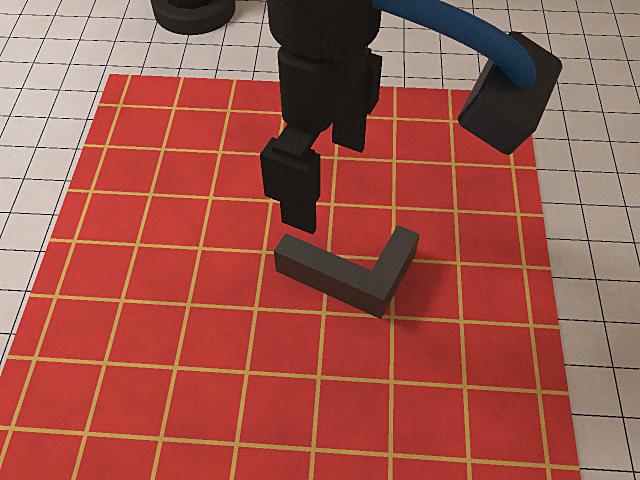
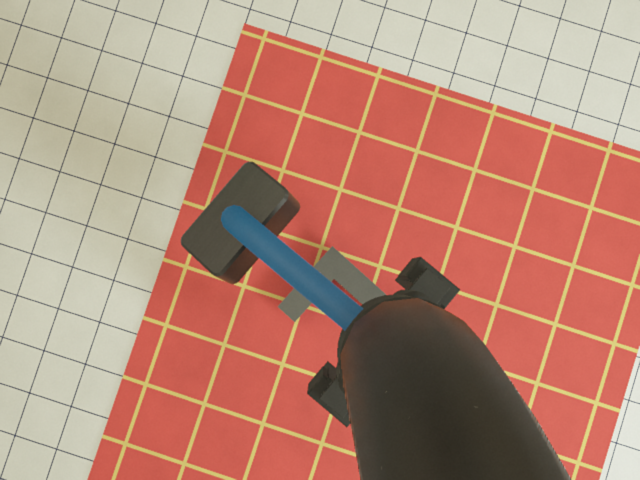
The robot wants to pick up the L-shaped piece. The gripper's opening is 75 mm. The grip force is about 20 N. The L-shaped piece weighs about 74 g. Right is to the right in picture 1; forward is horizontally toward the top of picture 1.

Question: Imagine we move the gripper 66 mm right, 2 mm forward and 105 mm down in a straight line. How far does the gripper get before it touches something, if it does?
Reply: About 81 mm
